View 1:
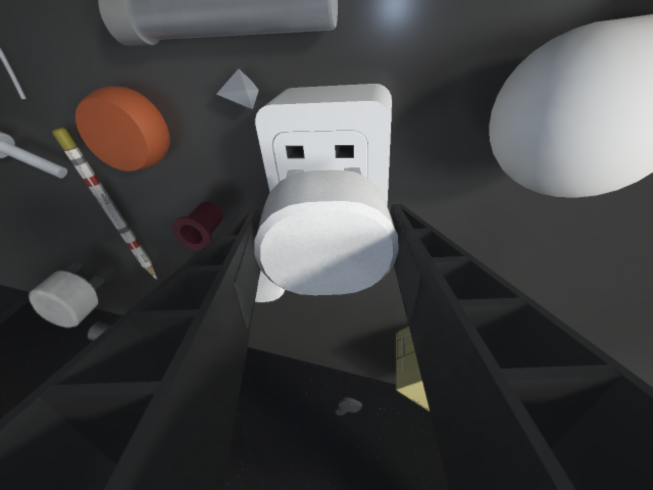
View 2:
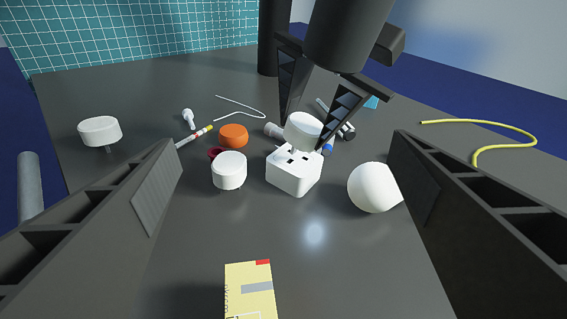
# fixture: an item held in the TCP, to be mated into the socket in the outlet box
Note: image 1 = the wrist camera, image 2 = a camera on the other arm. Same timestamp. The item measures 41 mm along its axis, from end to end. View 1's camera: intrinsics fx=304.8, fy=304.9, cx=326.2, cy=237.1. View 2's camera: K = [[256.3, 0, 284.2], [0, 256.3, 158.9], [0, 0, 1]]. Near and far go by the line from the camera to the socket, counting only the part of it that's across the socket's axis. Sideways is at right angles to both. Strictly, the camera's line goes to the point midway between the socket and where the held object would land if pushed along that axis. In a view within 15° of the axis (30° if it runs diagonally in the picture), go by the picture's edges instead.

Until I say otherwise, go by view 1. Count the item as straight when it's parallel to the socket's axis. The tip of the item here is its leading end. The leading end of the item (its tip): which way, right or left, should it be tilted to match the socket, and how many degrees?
Right, 10.1°
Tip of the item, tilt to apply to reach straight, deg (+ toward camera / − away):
5.7°
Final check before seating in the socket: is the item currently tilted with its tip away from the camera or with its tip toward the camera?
It is tilted with its tip 5.7° away from the camera.
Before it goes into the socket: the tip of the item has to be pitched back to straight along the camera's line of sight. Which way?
Toward the lens
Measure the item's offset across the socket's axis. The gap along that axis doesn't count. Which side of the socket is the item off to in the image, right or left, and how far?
Right, 4.9 mm
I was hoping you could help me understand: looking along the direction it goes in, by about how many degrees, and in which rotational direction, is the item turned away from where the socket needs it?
2.8° clockwise
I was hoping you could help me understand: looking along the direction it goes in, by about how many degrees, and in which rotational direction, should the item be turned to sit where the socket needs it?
2.8° counterclockwise
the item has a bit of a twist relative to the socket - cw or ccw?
cw
